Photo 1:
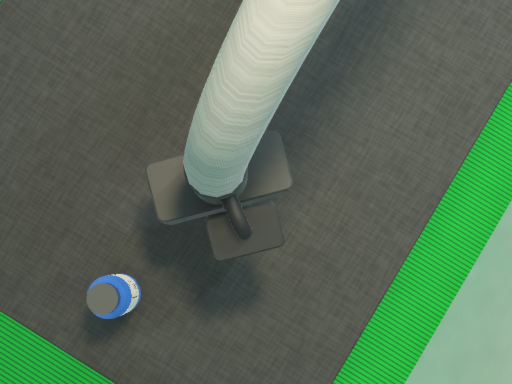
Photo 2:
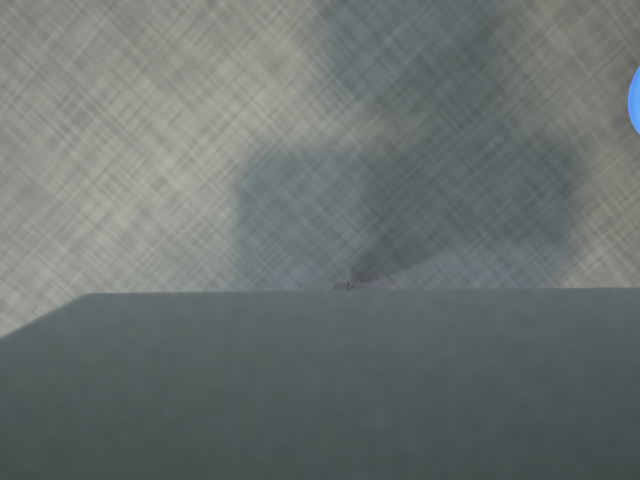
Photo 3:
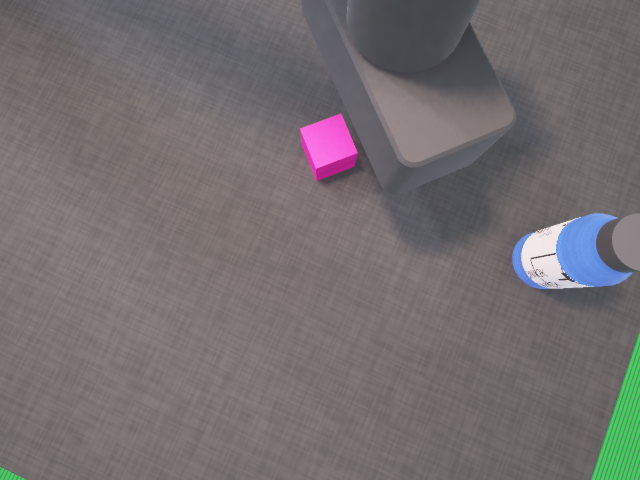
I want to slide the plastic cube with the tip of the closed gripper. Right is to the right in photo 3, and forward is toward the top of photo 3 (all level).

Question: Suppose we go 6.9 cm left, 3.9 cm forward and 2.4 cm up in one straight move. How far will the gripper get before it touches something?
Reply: About 2.5 cm
